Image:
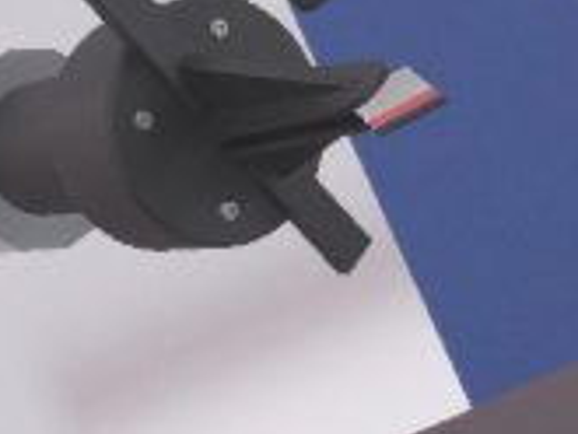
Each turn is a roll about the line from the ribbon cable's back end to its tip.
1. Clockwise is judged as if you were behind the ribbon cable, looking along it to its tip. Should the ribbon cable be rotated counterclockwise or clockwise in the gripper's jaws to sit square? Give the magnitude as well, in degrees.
clockwise, 16°
